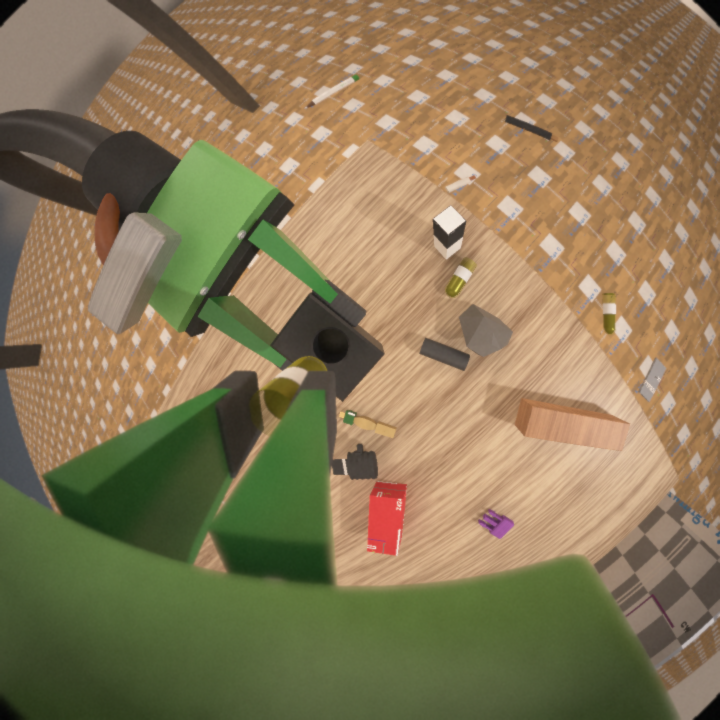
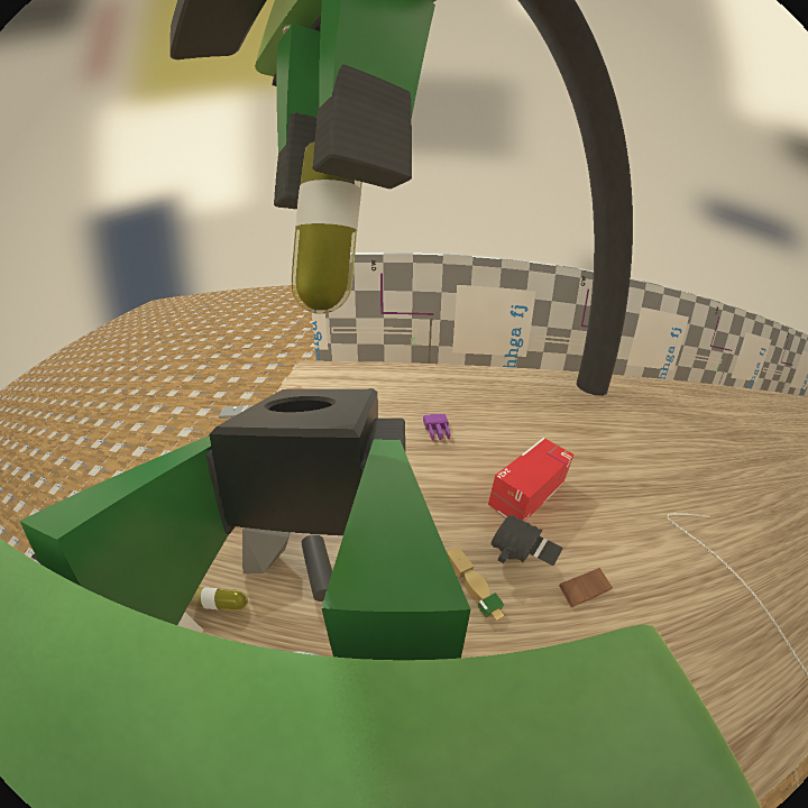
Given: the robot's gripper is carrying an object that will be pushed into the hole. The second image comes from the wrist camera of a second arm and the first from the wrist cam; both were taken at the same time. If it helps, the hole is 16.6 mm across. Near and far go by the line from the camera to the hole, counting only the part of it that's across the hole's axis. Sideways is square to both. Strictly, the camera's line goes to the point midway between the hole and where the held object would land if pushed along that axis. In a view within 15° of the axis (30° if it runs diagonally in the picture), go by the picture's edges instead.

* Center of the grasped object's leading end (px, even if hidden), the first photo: (313, 370)
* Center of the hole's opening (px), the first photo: (330, 346)
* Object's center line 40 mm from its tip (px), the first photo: (273, 412)
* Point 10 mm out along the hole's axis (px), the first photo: (327, 352)
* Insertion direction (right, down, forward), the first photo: [0.00, -0.26, 0.96]
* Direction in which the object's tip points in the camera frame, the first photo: [0.15, -0.26, 0.95]
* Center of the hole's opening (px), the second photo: (299, 403)
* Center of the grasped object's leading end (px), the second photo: (319, 313)
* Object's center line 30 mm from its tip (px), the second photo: (330, 191)
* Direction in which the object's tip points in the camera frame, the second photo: [-0.09, 0.94, 0.32]
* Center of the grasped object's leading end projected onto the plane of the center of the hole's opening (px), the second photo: (322, 403)
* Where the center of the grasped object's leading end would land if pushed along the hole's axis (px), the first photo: (321, 356)

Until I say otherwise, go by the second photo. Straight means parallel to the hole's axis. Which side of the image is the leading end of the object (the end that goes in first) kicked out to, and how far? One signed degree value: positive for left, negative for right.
3.5°

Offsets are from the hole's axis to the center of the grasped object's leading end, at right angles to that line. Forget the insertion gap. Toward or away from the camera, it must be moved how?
Away from the camera

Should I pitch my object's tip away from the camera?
No.

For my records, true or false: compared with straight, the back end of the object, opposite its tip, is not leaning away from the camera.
True

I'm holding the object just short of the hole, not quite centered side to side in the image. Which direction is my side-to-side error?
Rightward.

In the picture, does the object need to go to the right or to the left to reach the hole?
It needs to go to the left.

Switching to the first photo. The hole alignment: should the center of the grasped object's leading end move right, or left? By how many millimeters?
Right, 2.0 mm
